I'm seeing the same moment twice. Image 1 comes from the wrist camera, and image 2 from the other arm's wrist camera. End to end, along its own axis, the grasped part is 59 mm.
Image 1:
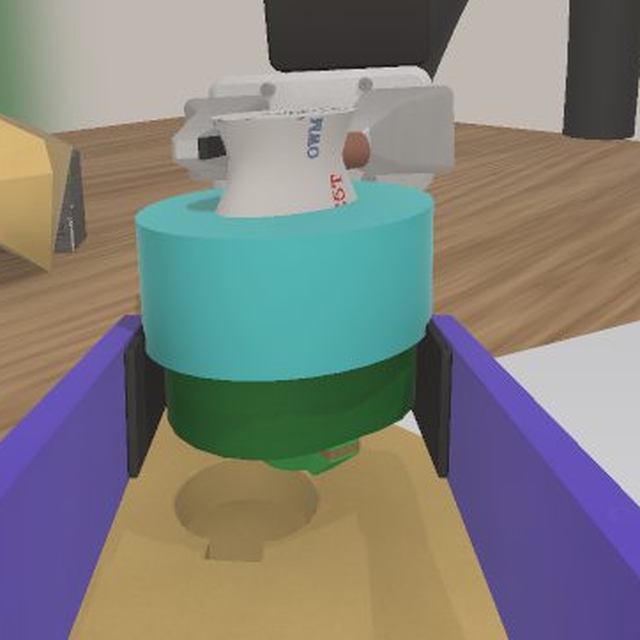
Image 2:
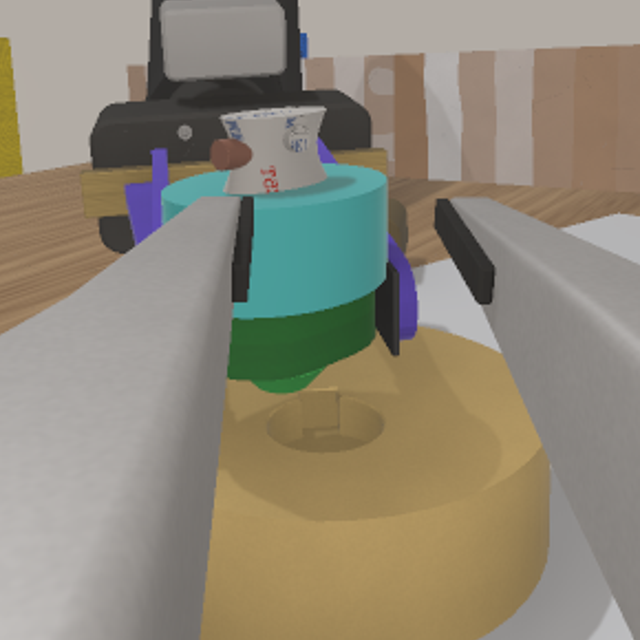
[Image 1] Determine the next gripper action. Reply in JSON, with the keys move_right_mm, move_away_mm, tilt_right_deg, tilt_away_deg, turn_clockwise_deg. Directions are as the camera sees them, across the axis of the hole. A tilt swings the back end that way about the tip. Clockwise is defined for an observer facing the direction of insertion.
{"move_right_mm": -8.7, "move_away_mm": 1.9, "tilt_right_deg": 1, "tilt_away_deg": -2, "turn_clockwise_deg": 37}
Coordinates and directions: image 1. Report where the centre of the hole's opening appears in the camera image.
(246, 495)
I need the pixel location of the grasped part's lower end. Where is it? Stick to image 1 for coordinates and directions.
(295, 451)
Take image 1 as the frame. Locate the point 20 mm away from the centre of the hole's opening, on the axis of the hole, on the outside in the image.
(244, 396)
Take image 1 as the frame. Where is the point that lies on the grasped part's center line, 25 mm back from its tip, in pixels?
(291, 316)
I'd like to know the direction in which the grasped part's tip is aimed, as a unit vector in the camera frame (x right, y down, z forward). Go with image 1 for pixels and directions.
[0.02, 0.98, 0.22]
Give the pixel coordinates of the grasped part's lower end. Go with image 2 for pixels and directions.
(282, 380)
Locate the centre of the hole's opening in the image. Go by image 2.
(325, 421)
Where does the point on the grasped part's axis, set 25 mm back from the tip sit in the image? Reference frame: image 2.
(279, 271)
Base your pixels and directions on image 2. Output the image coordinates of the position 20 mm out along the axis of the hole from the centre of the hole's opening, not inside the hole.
(321, 335)
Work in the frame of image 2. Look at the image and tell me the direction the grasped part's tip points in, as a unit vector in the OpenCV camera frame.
[0.03, 0.98, 0.20]
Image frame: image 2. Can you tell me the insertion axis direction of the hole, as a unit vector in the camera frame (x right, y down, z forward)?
[0.04, 0.99, 0.16]
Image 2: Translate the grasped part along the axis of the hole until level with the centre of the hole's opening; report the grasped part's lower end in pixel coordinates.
(284, 422)
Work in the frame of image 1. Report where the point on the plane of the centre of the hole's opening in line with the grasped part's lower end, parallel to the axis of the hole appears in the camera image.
(295, 501)
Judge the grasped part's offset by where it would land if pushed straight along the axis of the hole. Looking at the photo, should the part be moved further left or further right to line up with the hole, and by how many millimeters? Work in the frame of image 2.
Further right, 9 mm
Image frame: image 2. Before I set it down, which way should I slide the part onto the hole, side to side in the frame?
Right
